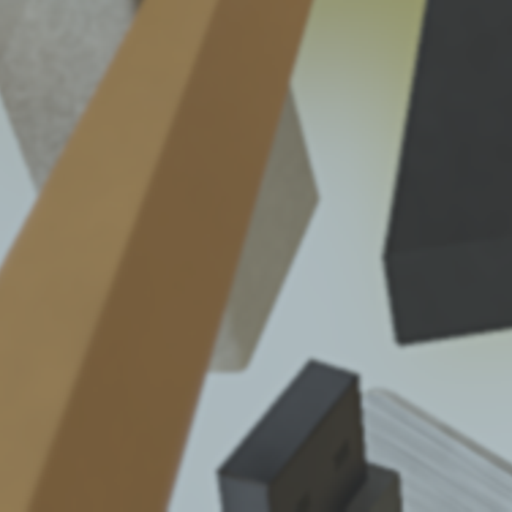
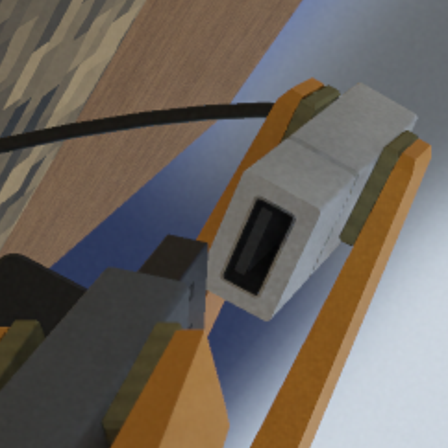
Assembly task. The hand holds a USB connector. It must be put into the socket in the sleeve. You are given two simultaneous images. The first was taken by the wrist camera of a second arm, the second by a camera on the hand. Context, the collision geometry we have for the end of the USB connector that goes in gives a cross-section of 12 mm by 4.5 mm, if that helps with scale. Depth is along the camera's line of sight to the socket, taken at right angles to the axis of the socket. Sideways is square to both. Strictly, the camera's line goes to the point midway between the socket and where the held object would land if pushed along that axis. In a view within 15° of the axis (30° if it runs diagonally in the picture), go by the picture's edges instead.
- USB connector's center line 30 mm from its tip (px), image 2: [76, 435]
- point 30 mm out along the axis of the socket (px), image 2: [142, 355]
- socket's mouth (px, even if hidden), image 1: [215, 278]
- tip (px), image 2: [186, 284]

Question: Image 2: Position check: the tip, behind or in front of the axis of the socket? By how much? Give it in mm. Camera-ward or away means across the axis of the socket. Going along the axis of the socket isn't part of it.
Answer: behind, 1.4 mm

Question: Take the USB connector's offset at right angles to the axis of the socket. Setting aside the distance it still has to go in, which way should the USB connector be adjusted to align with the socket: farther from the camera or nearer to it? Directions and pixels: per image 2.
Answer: Nearer
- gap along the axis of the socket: 13.9 mm
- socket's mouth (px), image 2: [257, 247]
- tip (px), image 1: [289, 419]
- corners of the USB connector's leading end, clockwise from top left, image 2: [167, 232], [209, 241], [204, 334], [163, 326]
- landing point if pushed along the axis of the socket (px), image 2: [236, 240]
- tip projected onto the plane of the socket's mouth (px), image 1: [250, 284]

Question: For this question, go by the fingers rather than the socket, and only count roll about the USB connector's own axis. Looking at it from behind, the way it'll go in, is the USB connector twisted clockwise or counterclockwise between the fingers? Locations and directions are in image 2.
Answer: clockwise

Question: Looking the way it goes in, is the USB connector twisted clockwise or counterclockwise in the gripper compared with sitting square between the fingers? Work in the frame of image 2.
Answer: It's twisted clockwise in the gripper.

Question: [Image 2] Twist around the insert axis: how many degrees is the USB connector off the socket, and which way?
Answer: 16°, counterclockwise

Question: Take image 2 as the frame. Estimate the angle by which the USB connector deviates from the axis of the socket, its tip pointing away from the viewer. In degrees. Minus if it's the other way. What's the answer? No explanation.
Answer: 1
